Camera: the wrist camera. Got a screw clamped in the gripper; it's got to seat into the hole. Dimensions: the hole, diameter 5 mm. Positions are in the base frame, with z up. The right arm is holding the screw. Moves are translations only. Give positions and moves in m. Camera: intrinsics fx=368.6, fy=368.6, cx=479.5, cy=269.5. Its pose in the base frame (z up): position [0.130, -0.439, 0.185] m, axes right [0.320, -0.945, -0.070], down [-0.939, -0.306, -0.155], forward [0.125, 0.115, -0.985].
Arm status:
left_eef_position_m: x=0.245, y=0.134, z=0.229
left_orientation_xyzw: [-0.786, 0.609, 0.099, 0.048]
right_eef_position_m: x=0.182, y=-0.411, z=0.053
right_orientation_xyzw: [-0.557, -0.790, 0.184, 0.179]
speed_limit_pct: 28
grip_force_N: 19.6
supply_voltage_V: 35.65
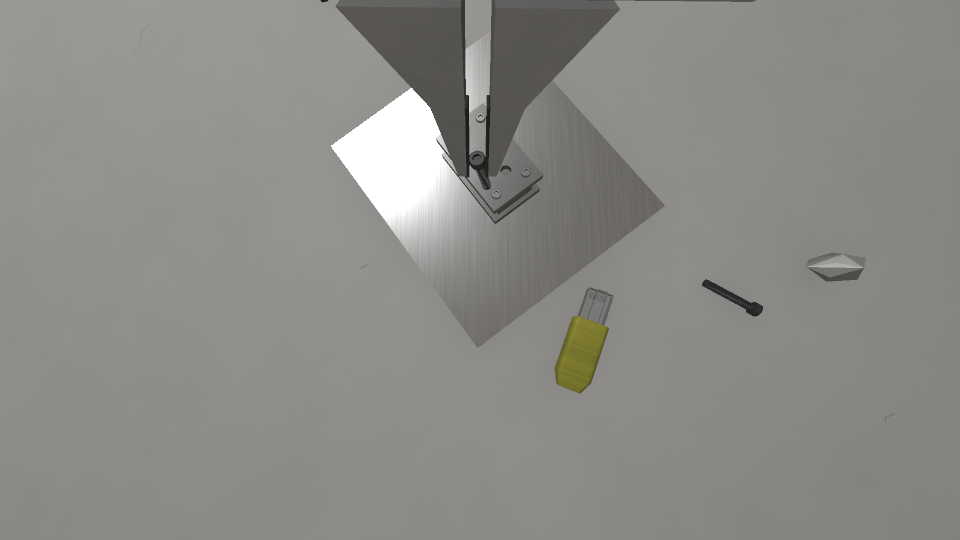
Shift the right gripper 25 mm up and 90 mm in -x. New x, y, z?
x=0.092, y=-0.411, z=0.078
